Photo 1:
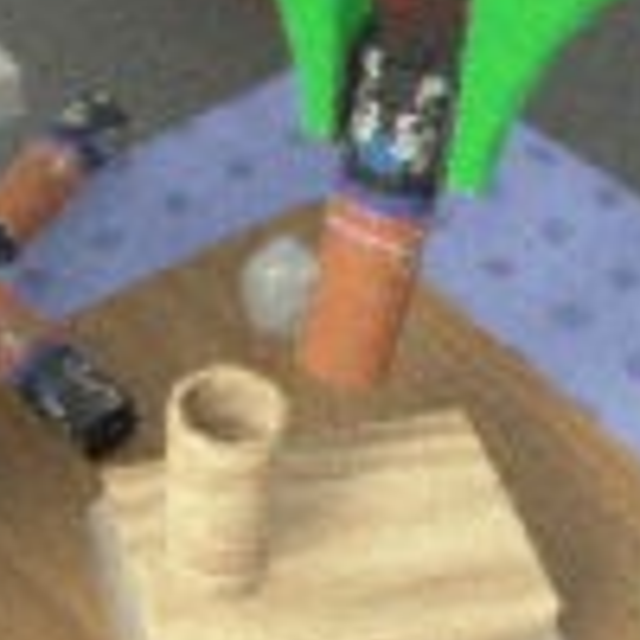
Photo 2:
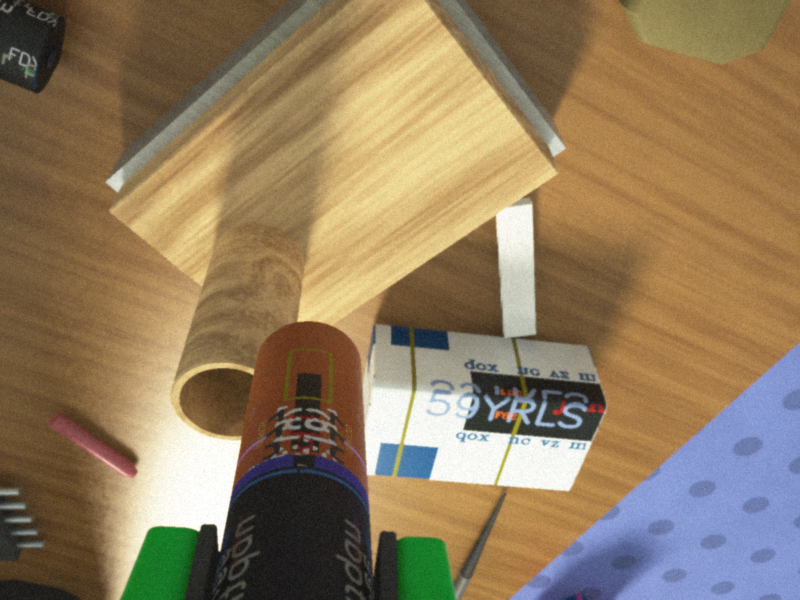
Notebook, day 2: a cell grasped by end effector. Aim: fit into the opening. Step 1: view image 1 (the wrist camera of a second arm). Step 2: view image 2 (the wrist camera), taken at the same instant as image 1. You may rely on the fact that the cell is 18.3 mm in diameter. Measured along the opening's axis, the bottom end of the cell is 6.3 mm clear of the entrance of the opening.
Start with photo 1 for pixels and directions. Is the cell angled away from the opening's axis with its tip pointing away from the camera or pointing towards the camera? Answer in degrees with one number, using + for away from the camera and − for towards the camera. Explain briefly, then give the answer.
Tip at x=342, y=361
50 mm back along its center line: x=402, y=128
If it were straight, that would be at x=371, y=151
The difference has a component of 31.1 px away from the camera
At about 3.37 px/mm, that's 31.1 / 3.37 = 9.2 mm
Its rear end leans asin(9.2 / 50) = 11° that way, so its tip points towards the camera
Answer: -11
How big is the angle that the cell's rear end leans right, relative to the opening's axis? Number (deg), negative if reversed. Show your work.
Tip at x=342, y=361
50 mm back along its center line: x=402, y=128
If it were straight, that would be at x=371, y=151
The difference has a component of 31.0 px right
At about 5.79 px/mm, that's 31.0 / 5.79 = 5.4 mm
Its rear end leans asin(5.4 / 50) = 6° that way, so its tip points left
Answer: 6
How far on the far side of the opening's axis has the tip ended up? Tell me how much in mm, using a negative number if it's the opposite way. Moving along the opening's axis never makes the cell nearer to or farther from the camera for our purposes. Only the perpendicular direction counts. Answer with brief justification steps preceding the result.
Photo 1: tip at x=342, y=361, opening at x=228, y=407
Photo 2: tip at x=309, y=366, opening at x=228, y=403
Let g be the gap along the axis, d the offset away from photo 1's camera, and s the offset to the right in photo 1
s ≈ 20.7 mm
In photo 1 it looks 10.6 mm out along the axis: 0.7 g + 0.71 d - 0.03 s = 10.6
In photo 2 it looks -8.7 mm out along the axis: 0.73 g - 0.58 d - 0.37 s = -8.7
Solving: g = 6.2 mm, d = 9.7 mm
Answer: 9.7
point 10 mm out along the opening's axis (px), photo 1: x=230, y=369
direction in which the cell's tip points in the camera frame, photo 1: [-0.12, 0.74, 0.66]
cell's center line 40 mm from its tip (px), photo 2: x=298, y=527
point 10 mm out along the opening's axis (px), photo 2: x=220, y=443
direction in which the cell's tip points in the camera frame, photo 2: [-0.07, -0.43, 0.90]
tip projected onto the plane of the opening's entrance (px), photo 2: x=311, y=342
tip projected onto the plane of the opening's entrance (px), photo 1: x=339, y=384
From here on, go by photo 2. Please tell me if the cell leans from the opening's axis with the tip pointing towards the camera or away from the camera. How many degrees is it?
away, 12 deg
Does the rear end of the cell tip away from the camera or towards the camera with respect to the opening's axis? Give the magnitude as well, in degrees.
towards, 12 deg
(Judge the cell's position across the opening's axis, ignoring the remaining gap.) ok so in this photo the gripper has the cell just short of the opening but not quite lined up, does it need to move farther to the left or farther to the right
farther to the left
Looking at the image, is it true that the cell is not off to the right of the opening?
No
